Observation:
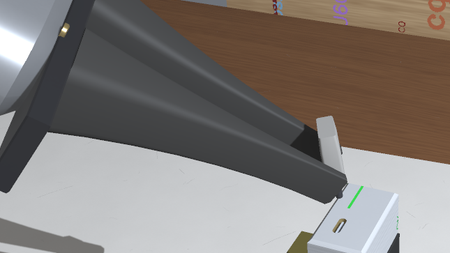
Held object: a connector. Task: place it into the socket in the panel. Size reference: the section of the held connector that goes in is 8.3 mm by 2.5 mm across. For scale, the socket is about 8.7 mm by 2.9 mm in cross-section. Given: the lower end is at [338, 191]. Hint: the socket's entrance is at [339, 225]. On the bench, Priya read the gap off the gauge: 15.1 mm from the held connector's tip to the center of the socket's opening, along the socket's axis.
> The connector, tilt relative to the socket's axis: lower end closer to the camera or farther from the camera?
farther
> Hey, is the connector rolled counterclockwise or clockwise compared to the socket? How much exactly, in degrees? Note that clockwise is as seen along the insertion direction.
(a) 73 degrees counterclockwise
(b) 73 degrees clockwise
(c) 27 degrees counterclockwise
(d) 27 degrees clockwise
c
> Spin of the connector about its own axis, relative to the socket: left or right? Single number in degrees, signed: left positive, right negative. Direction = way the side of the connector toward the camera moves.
-27
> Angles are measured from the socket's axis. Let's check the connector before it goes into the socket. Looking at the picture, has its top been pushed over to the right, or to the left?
Left
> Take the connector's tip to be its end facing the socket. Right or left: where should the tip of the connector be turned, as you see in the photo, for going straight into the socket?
left
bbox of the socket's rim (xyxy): [332, 218, 346, 233]
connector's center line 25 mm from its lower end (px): [327, 134]
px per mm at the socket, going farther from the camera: 1.8
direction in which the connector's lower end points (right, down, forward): [0.16, 0.83, 0.54]
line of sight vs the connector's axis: 50 degrees
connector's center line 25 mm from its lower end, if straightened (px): [337, 129]
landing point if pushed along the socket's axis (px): [339, 225]
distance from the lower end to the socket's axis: 0.1 mm
